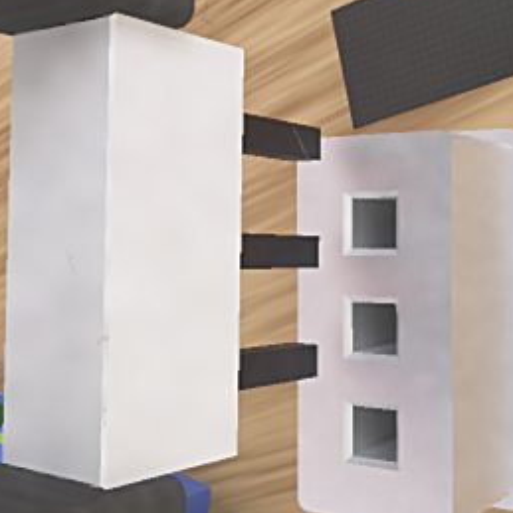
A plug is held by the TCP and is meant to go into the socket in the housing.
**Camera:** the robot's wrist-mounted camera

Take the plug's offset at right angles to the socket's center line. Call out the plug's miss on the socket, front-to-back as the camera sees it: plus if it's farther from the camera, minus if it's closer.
+4.3 mm

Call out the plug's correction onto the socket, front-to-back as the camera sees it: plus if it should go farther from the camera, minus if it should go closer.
-4.3 mm

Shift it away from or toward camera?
Toward

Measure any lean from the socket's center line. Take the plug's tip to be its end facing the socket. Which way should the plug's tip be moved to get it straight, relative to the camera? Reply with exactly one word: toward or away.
away

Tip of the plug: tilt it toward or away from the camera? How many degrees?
Away, 3°

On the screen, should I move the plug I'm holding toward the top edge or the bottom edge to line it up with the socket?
bottom

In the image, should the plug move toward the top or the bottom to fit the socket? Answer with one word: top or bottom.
bottom

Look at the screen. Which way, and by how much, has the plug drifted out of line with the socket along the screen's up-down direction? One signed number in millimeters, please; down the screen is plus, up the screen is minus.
-9.4 mm

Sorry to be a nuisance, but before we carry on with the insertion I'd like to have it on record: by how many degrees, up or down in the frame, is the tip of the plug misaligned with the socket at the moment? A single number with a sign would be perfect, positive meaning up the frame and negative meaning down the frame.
-2°

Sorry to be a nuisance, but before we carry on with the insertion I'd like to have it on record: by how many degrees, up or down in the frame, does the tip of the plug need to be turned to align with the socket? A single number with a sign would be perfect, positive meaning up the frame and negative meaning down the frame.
+2°
